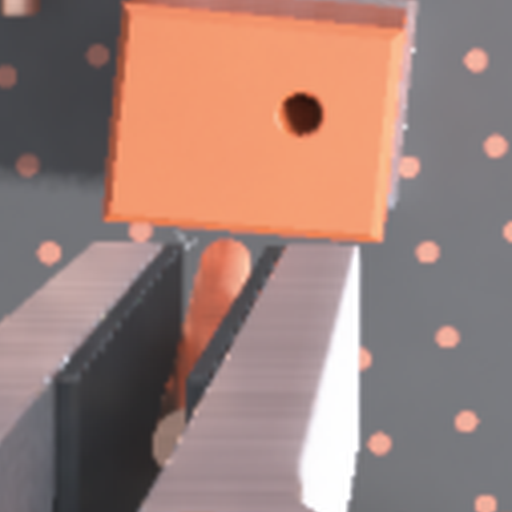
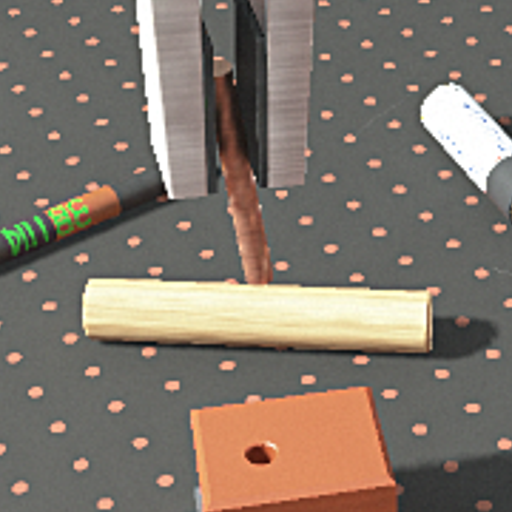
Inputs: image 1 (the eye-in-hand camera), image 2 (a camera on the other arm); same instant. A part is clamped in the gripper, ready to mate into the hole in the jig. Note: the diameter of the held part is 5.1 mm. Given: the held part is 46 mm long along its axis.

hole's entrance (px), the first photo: x=300, y=115
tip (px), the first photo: x=225, y=263
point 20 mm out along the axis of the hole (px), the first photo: x=282, y=149
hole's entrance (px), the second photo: x=261, y=453
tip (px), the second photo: x=259, y=277
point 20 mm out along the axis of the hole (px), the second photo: x=254, y=375
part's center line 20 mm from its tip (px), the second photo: x=242, y=191
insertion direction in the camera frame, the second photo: [-0.02, 0.75, 0.66]
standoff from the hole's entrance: 36.0 mm
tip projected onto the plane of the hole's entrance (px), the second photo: x=272, y=420
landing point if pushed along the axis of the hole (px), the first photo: x=267, y=178
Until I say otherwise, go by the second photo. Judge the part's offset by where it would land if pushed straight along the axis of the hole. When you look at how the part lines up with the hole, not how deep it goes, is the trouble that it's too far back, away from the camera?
Yes
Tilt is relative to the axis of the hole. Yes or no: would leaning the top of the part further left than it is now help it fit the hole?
no
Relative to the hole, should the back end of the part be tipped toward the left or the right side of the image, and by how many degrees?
Toward the right side, 5 degrees
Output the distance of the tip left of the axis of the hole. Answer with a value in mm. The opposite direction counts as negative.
-2.7
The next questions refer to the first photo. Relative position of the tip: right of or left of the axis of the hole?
left
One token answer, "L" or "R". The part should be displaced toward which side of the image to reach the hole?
R
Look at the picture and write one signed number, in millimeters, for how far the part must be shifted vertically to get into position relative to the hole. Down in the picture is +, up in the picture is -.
-8.3 mm
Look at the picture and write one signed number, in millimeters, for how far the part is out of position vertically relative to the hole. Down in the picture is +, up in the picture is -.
+8.3 mm
